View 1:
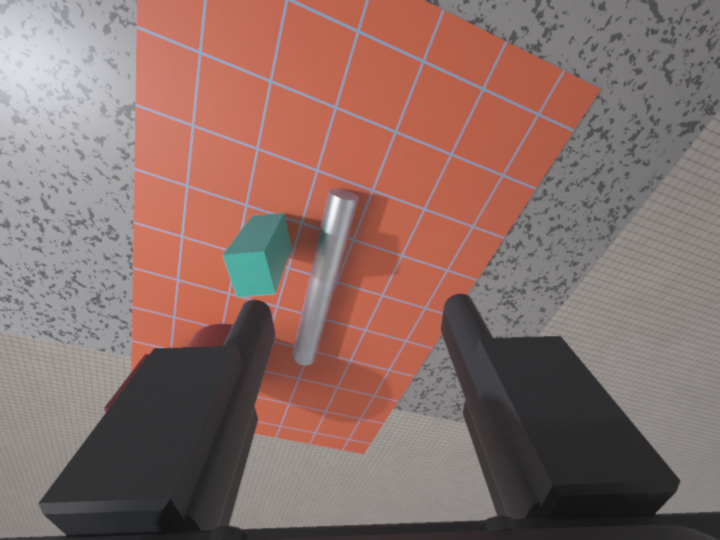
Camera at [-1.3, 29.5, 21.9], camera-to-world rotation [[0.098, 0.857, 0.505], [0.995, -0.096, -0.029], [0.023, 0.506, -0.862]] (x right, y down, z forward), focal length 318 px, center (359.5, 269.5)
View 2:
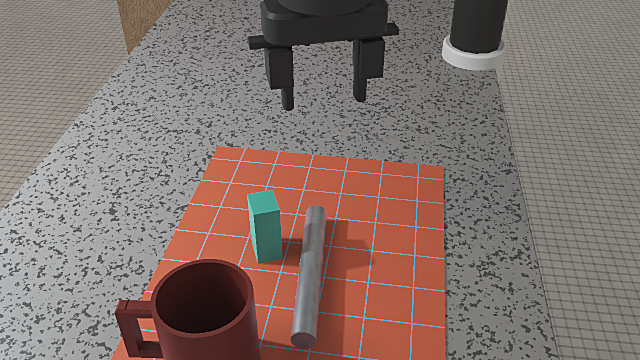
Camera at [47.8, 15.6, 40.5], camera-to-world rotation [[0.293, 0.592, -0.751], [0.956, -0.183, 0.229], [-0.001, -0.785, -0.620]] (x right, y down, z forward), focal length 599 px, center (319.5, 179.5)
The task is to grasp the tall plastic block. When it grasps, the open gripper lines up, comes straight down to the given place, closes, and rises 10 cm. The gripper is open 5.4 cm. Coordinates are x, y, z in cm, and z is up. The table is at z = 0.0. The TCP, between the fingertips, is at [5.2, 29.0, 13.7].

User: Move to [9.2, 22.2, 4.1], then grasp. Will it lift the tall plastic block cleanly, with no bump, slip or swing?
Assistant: Yes
